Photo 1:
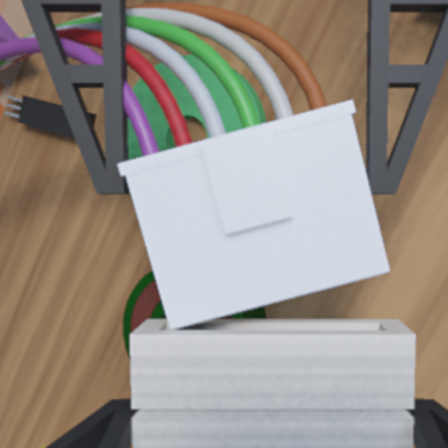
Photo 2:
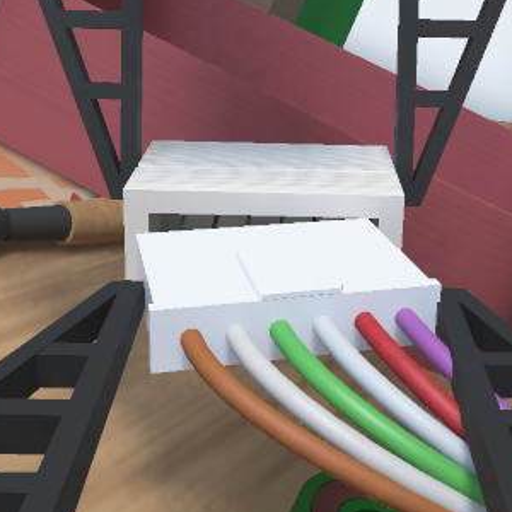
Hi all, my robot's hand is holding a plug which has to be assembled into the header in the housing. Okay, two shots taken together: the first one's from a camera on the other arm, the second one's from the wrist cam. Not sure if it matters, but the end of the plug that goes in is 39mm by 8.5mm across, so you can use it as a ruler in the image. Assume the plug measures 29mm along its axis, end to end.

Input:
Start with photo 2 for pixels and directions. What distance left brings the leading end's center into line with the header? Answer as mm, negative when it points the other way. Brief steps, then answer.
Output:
Leading end at (254, 249), header at (263, 240)
Gap along the axis ≈ 5.1 mm
Pushed straight in, it lands at (256, 237)
Its miss has a component of 7.2 px left
Scale that way ≈ 5.81 px/mm
Offset = 7.2 / 5.81 = 1.2 mm
Answer: -1.2
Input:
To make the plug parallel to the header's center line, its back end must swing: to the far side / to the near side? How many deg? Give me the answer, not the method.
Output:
2° to the far side
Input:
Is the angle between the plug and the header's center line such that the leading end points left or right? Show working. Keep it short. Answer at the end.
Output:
Leading end at (254, 249)
20 mm back along its center line: (284, 298)
If it were straight, that would be at (248, 301)
The difference has a component of 35.1 px right
At about 6.88 px/mm, that's 35.1 / 6.88 = 5.1 mm
Its back end leans asin(5.1 / 20) = 15° that way, so its leading end points left
Answer: Left
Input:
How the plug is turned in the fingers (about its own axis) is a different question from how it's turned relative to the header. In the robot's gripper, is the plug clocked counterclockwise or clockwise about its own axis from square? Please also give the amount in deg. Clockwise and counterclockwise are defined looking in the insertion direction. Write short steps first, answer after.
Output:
Across its leading end, its midline runs from (136, 258) to (365, 240)
Square in the fingers, that would run from (136, 257) to (365, 241)
So it's rolled about 0°
Answer: 0°
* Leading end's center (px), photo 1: (279, 298)
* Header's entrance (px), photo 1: (272, 326)
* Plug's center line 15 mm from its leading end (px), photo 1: (257, 216)
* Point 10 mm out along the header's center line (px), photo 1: (272, 270)
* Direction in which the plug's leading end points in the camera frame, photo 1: [0.26, 0.96, 0.13]
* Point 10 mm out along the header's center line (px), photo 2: (260, 262)
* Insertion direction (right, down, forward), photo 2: [0.00, -0.28, 0.96]
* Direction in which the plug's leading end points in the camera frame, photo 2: [-0.26, -0.26, 0.93]
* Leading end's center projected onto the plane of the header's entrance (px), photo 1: (279, 326)
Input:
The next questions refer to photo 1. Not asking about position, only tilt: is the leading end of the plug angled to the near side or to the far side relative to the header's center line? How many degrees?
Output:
1° to the far side
